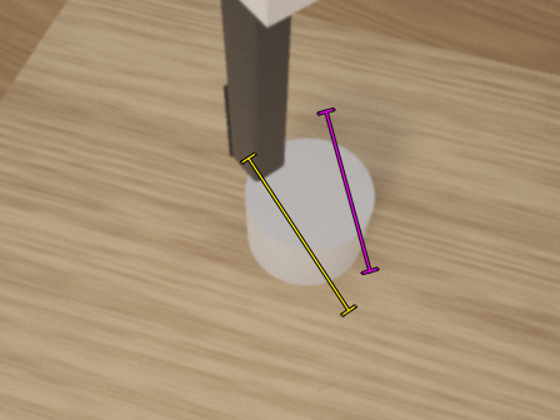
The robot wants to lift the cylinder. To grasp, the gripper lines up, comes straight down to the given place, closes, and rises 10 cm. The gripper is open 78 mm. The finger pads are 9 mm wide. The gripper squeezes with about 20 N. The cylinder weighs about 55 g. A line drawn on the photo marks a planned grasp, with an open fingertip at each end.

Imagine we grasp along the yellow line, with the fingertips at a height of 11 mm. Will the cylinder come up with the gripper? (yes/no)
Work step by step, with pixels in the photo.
Open fingertips: [248, 158] and [348, 310]
Way in: clear.
The fingers overlap it by 22 mm from their tips.
Width at the pads: 47 mm
Once gripped, the pads press on it about 5° from head-on.
Weight: about 55 g
Center of mass: [307, 212], 6 mm horizontally from the middle of where it's gripped
The pads can hold that.
Answer: yes
